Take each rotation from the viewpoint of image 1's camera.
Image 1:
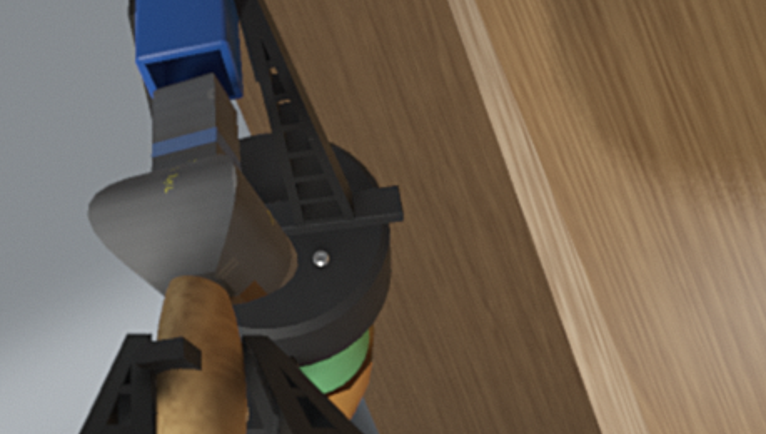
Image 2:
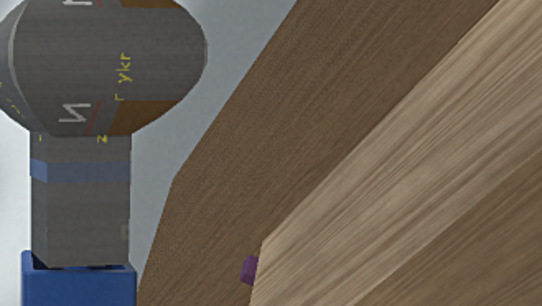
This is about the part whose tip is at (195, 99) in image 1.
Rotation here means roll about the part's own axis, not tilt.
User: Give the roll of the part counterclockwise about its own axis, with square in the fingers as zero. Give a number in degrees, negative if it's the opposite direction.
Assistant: 28
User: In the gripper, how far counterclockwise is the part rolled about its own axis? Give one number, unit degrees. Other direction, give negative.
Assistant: 28
